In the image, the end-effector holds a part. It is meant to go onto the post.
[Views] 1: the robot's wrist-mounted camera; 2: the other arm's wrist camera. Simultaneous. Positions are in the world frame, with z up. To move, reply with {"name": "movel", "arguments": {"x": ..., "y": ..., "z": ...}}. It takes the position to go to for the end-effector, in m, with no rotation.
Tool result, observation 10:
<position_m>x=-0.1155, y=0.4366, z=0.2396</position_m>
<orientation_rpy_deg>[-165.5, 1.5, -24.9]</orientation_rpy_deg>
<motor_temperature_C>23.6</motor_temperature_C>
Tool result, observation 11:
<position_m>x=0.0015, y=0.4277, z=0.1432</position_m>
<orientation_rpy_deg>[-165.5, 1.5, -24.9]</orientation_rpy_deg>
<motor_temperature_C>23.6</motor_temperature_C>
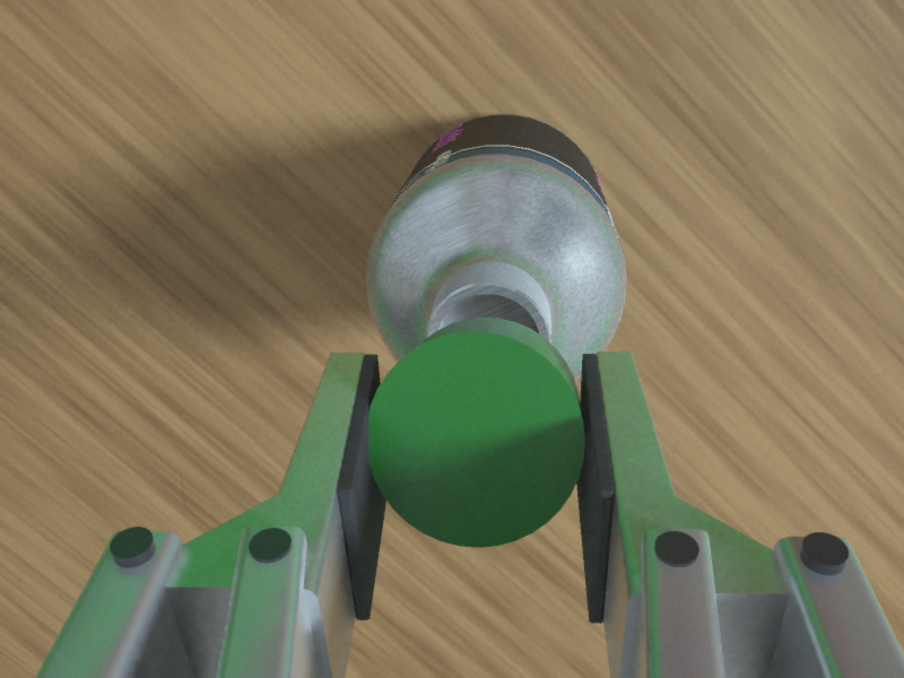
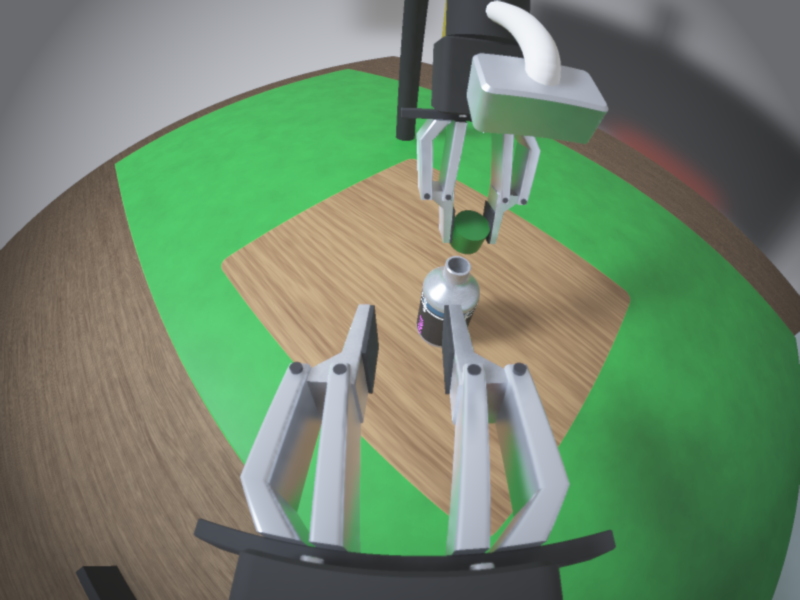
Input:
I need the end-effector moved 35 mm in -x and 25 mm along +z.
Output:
{"name": "movel", "arguments": {"x": -0.0335, "y": 0.4277, "z": 0.1682}}
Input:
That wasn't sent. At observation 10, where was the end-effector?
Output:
x=-0.1155, y=0.4366, z=0.2396
